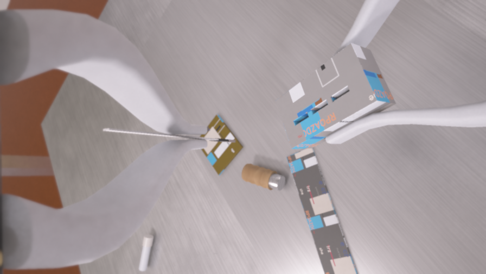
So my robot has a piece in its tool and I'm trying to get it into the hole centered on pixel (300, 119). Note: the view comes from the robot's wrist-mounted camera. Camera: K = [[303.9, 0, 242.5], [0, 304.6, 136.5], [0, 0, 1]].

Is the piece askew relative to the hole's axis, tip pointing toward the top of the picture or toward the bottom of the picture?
Down

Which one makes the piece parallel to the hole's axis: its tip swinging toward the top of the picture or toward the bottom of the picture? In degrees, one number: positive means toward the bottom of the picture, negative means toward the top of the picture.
-5

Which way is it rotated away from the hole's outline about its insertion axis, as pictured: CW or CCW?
CW

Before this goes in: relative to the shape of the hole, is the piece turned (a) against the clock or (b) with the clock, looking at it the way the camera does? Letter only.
b

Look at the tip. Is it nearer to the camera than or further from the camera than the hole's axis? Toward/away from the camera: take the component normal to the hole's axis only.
Further

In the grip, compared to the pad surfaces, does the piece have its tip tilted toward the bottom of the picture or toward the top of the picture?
Down

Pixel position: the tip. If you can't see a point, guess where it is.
(230, 141)

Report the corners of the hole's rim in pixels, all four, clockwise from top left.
(293, 121), (306, 112), (308, 116), (295, 125)

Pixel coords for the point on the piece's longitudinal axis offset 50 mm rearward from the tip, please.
(129, 131)

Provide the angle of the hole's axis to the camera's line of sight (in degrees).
40 degrees

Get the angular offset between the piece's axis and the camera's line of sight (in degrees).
53 degrees

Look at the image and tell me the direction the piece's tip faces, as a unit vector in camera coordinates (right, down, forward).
[0.77, 0.08, 0.63]

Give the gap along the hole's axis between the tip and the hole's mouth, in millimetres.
26.4 mm

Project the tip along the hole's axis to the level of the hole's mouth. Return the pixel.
(268, 140)

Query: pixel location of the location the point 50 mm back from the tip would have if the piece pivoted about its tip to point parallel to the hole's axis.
(128, 141)
